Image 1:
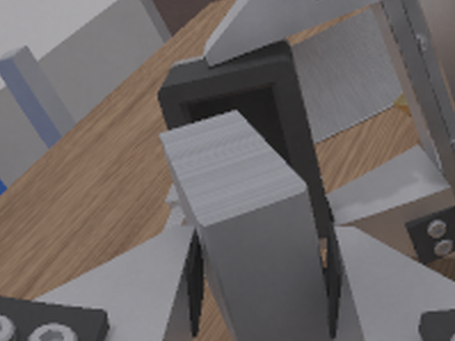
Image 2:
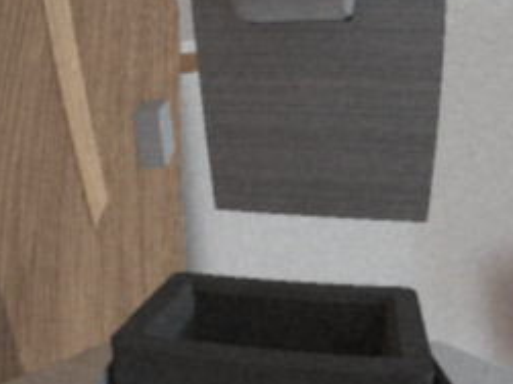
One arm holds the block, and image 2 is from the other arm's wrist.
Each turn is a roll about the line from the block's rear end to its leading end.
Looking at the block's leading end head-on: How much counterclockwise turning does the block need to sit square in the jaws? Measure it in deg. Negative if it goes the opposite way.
13

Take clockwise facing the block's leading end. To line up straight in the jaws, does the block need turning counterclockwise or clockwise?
Counterclockwise
